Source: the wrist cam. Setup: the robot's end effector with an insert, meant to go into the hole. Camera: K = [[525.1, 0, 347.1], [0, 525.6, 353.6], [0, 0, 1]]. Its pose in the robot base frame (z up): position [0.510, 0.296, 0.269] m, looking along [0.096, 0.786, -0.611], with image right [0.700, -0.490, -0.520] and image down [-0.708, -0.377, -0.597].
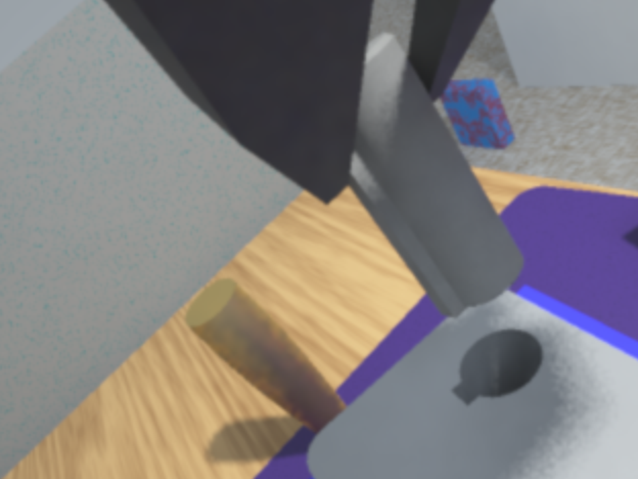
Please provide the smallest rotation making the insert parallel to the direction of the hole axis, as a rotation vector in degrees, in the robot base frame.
[11, -1, 0]
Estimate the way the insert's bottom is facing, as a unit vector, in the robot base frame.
[-0.02, -0.19, -0.98]
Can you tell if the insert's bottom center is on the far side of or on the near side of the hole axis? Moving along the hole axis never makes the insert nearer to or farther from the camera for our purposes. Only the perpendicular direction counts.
Far side
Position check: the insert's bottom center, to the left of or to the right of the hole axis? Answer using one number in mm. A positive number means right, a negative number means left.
6.2
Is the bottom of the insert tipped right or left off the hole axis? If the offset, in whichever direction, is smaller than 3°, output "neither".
Right
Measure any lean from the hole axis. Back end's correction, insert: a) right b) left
a
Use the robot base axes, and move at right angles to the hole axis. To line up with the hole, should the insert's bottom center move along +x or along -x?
-x
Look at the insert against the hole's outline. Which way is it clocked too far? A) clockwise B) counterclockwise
B
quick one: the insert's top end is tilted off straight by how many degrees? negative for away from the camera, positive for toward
-10°
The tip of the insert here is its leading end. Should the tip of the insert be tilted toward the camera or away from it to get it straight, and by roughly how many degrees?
Away from the camera, 10°
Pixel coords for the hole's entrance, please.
[499, 361]
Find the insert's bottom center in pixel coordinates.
[486, 281]
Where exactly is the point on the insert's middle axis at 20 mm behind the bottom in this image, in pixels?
[440, 210]
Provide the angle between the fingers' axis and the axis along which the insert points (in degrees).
56
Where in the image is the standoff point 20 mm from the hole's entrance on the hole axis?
[468, 309]
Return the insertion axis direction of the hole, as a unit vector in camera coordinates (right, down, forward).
[0.52, 0.60, 0.61]
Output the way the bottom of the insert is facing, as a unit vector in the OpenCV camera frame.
[0.59, 0.67, 0.45]
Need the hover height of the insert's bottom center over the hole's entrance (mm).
22.5
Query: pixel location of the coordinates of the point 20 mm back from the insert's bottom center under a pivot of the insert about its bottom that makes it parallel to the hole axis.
[450, 213]
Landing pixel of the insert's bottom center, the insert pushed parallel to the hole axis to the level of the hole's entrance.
[518, 343]
